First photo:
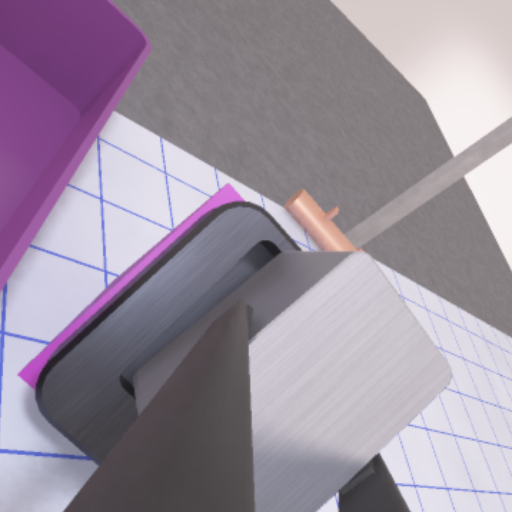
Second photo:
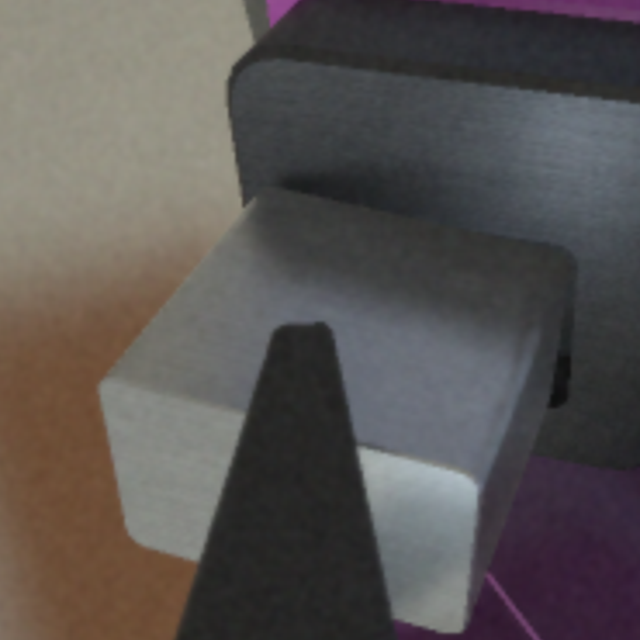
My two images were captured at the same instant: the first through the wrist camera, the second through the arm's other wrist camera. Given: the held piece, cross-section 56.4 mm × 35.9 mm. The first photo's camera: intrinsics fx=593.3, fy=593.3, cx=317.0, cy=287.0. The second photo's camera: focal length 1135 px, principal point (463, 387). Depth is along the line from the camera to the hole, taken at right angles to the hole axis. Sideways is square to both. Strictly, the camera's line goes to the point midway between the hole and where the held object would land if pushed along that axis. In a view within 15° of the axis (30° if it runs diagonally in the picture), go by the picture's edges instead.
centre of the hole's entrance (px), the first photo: (237, 350)
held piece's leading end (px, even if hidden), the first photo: (251, 358)
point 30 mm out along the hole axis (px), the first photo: (261, 370)
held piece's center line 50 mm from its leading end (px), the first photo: (304, 400)
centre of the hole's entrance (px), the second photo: (419, 308)
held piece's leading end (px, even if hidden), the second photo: (407, 300)
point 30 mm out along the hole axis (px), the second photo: (362, 413)
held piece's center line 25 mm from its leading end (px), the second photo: (358, 387)
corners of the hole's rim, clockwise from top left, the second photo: (262, 198), (579, 247), (567, 412), (285, 359)
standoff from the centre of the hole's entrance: 3 mm
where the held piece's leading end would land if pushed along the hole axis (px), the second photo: (412, 291)
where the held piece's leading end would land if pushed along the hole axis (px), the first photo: (248, 356)
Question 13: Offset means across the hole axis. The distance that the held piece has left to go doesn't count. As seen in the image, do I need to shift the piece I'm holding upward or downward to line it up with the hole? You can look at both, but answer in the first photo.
upward
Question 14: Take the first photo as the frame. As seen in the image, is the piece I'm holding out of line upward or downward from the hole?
downward
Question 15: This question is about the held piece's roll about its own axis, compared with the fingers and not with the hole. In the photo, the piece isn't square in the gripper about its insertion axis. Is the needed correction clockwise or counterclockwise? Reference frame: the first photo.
Counterclockwise
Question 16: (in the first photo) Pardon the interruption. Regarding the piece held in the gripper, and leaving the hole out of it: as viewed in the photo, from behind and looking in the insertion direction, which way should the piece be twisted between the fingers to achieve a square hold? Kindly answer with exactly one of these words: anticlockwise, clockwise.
anticlockwise
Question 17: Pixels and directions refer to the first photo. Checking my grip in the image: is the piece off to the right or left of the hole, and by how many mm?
Right, 3 mm
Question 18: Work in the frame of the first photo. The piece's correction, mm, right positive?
-3 mm
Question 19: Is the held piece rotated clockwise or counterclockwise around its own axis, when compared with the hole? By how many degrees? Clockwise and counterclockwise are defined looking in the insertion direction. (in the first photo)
clockwise, 4.4 degrees
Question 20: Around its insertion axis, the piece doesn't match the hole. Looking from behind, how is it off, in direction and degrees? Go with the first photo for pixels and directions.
Clockwise by 4.4°
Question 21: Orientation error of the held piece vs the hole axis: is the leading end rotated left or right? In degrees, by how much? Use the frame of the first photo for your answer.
left, 0.2 degrees
